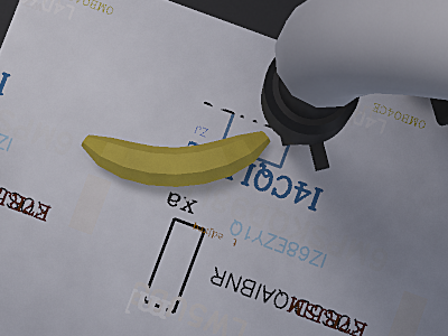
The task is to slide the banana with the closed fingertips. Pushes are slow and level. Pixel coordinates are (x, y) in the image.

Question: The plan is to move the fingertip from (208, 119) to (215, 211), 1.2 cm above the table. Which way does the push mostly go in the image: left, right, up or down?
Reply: down

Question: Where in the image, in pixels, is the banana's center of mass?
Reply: (176, 160)

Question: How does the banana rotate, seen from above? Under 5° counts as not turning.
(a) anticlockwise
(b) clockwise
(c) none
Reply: b
